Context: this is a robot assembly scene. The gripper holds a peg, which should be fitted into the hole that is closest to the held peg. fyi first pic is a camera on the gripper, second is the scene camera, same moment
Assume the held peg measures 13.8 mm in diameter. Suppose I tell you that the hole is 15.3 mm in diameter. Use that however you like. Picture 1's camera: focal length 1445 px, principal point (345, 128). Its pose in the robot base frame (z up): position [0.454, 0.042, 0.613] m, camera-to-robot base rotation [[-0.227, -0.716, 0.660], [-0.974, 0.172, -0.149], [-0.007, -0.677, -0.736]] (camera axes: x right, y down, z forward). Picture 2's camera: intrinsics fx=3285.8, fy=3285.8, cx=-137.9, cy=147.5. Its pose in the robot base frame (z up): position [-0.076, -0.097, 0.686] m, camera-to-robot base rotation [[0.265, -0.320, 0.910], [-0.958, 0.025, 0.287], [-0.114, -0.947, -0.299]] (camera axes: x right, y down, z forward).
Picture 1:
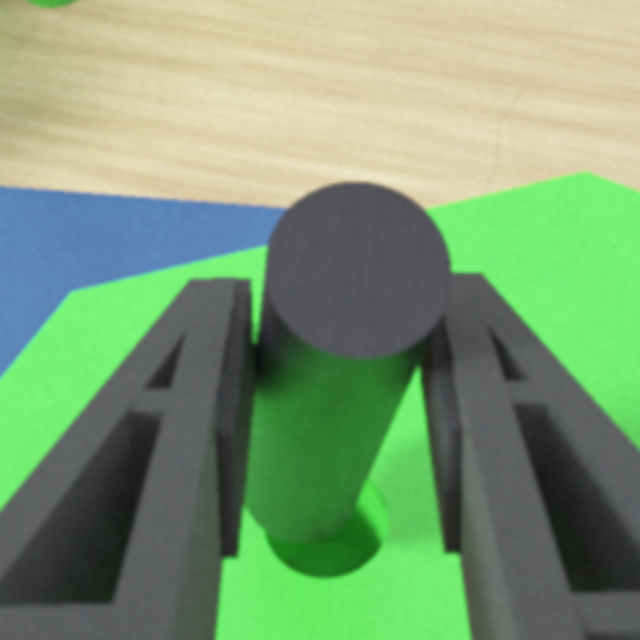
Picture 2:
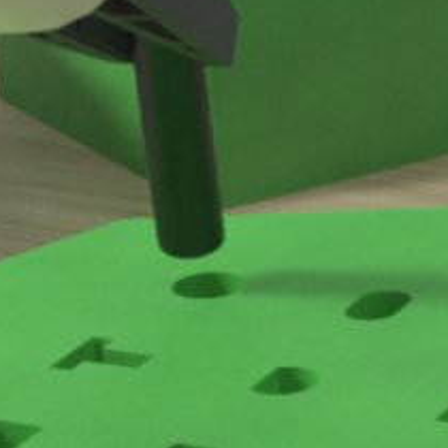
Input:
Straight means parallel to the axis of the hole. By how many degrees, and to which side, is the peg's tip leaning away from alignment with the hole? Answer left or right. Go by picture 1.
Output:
5 degrees, left
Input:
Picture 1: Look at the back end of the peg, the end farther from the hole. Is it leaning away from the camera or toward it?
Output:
Toward it
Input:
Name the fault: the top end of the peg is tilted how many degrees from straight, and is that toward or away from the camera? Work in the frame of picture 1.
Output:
16 degrees toward the camera
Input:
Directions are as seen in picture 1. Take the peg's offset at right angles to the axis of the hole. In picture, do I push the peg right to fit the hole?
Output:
Yes
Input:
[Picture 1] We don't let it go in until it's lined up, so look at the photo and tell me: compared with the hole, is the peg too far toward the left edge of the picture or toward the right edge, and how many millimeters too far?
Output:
Toward the left edge, 3 mm
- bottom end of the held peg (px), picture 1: (300, 482)
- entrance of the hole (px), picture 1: (325, 519)
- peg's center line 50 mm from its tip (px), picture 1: (337, 347)
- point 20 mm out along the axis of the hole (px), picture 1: (322, 432)
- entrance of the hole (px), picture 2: (209, 285)
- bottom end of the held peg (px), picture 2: (191, 238)
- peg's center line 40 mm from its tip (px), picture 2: (170, 73)
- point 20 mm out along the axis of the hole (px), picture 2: (200, 191)
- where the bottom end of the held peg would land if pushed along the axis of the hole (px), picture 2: (195, 285)
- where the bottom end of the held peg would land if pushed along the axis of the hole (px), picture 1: (302, 523)
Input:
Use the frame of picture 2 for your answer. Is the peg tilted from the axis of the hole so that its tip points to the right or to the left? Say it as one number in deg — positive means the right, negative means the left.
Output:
2
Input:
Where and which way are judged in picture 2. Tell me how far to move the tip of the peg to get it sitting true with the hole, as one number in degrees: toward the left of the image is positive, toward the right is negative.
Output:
2°
